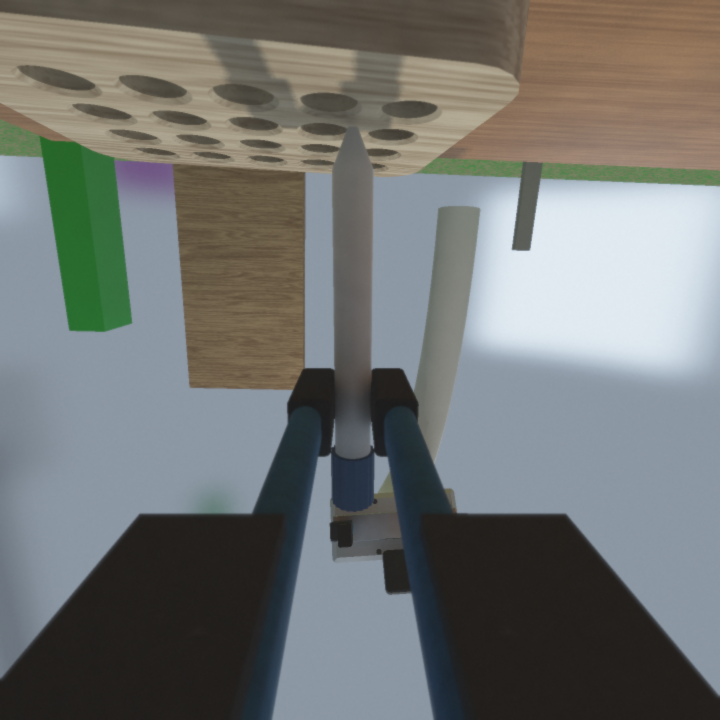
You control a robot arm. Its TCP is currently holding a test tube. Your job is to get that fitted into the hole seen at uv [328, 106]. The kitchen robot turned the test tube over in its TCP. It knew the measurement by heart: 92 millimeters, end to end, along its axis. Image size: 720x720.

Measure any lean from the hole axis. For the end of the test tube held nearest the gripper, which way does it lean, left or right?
right
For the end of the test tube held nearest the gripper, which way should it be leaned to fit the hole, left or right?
left
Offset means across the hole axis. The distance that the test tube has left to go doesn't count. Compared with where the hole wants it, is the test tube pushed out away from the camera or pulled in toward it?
Pushed out
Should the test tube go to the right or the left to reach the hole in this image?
The left
